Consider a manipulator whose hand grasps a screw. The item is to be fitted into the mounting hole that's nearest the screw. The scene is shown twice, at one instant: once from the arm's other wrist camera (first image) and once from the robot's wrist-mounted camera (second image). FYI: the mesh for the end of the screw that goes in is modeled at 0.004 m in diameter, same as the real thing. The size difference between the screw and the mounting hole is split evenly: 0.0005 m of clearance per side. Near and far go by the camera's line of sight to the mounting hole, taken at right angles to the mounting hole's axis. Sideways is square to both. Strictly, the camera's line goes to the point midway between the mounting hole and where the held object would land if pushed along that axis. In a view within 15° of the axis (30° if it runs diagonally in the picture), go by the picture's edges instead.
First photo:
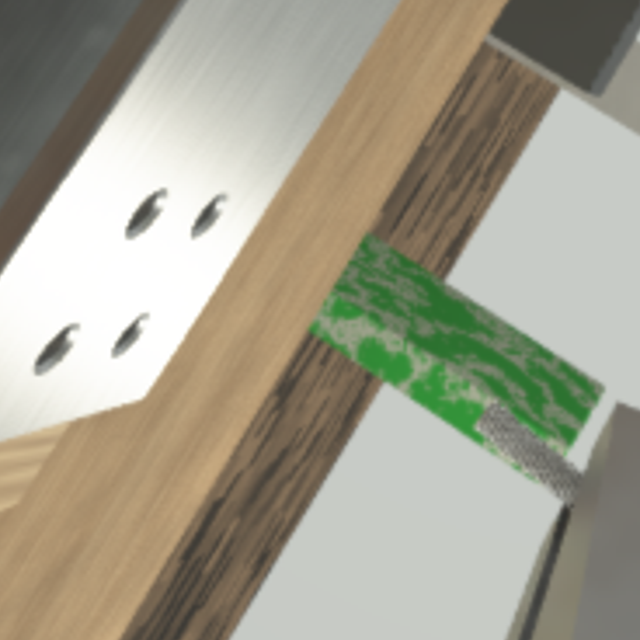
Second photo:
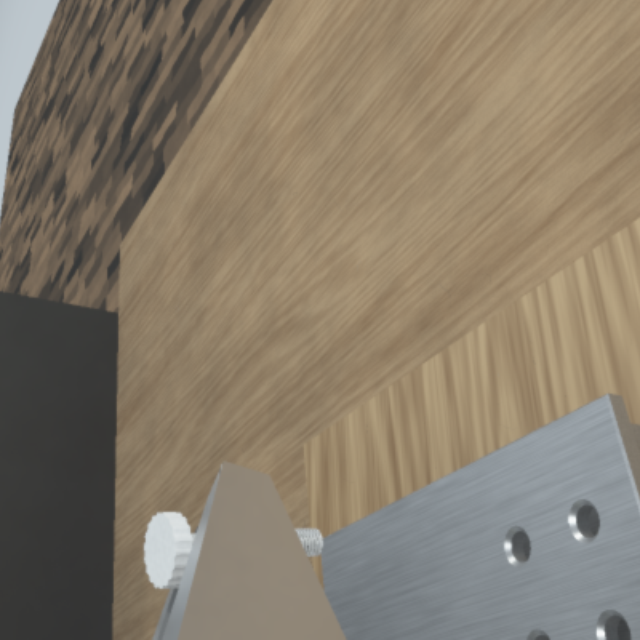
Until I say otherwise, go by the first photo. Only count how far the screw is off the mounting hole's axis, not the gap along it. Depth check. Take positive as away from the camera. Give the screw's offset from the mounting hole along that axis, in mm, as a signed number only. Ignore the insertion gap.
-2.3

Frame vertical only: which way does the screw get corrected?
Toward the top

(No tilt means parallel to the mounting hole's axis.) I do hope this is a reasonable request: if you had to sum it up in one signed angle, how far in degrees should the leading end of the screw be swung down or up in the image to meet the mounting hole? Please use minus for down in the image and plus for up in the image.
-6°

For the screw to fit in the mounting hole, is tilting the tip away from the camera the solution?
No
